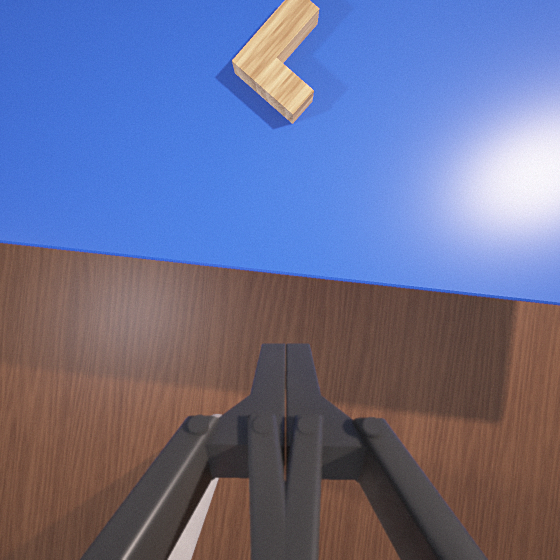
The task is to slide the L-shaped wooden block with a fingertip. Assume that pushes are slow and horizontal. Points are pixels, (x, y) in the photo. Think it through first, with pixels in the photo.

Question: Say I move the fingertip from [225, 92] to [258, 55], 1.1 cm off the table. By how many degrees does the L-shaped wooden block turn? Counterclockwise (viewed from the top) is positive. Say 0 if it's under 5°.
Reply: Center of mass: [278, 59]
Looking along the push, its line passes 1.3 cm left of the center of mass.
Pushing on the left turns it clockwise.
Answer: -21
